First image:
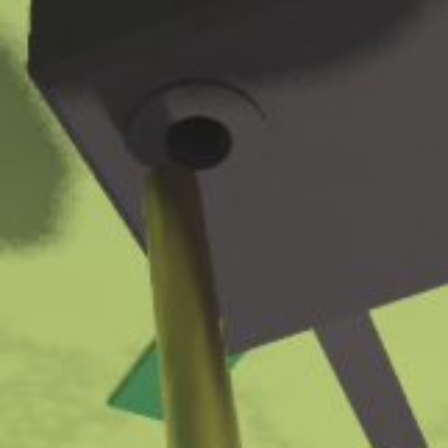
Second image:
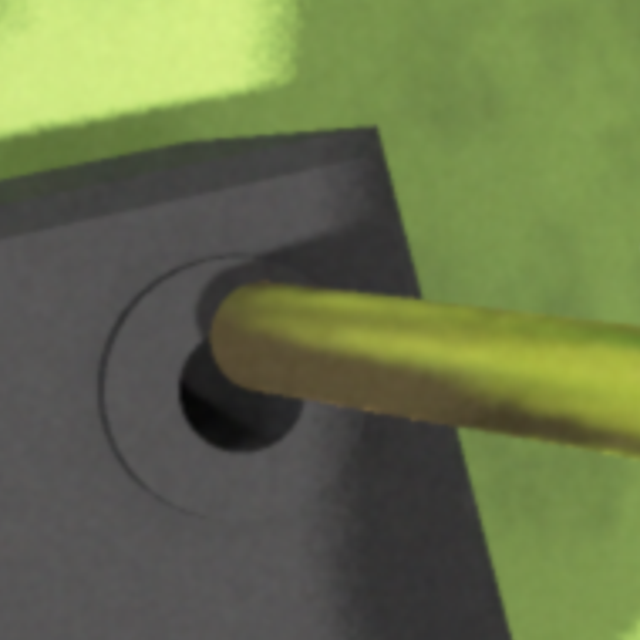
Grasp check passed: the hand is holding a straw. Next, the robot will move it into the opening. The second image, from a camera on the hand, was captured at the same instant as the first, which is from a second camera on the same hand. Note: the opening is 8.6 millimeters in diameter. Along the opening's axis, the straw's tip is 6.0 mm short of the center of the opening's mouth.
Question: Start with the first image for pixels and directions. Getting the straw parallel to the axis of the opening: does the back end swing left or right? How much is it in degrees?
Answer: Left, 2°
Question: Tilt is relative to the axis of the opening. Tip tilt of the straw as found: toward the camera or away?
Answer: As found, the tip is tilted 7° away from the camera.
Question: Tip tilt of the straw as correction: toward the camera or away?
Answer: As correction, the tip should be tilted 7° toward the camera.
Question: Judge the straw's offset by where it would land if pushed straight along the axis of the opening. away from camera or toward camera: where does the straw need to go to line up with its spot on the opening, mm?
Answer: toward camera, 1.6 mm
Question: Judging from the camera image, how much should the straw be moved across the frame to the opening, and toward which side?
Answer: 3.8 mm toward the right
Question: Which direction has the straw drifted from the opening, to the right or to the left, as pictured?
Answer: It has drifted to the left.
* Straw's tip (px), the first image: x=170, y=187
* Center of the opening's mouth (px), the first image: x=197, y=143
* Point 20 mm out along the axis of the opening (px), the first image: x=209, y=254
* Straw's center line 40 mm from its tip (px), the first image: x=200, y=414
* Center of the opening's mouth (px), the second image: x=244, y=389
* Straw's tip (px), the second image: x=263, y=336
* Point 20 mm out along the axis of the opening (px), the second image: x=387, y=410
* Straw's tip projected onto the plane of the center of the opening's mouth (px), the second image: x=223, y=332
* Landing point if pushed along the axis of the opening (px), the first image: x=168, y=155
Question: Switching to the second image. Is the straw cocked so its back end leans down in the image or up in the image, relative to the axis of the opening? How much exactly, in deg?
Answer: Down, 1°
